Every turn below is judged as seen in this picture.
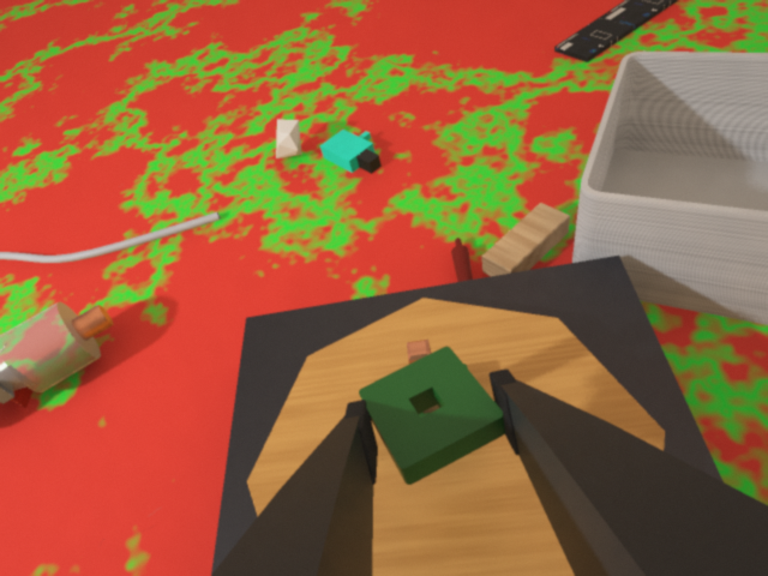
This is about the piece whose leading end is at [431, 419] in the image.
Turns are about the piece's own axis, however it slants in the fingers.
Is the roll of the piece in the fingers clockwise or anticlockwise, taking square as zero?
Anticlockwise
